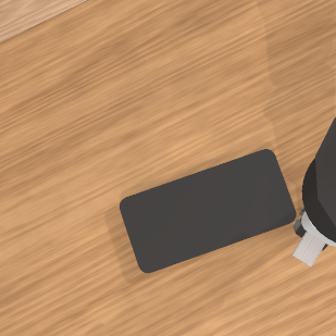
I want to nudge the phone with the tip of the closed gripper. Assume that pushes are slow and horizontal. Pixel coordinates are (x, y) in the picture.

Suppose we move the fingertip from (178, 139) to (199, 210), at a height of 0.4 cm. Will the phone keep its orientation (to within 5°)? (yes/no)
no
